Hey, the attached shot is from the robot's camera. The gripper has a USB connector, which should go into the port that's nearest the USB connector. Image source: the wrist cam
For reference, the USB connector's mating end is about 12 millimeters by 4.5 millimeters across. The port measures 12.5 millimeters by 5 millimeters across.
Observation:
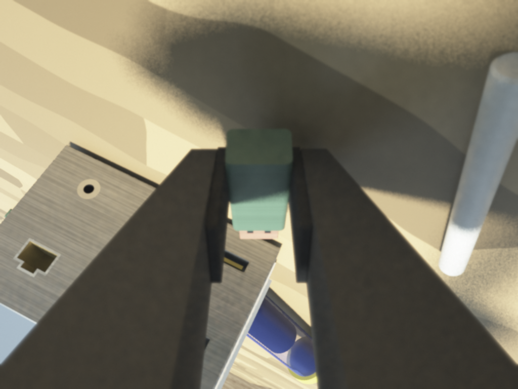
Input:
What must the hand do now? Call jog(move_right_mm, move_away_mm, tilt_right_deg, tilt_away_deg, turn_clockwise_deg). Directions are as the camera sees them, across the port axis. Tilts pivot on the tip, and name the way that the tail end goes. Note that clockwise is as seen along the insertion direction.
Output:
jog(-7.5, -1.3, 5, -2, 25)
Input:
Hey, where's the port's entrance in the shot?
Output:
[232, 259]
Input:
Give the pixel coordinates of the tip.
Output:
[258, 232]
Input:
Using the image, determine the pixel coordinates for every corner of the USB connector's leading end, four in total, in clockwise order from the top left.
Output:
[240, 226], [277, 226], [277, 239], [240, 239]
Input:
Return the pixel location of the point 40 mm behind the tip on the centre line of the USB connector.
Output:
[258, 165]
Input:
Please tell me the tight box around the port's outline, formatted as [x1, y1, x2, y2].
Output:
[214, 247, 249, 272]
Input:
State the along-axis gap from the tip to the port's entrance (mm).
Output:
30.1 mm
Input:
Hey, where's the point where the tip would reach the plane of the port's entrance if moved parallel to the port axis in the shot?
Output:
[252, 260]
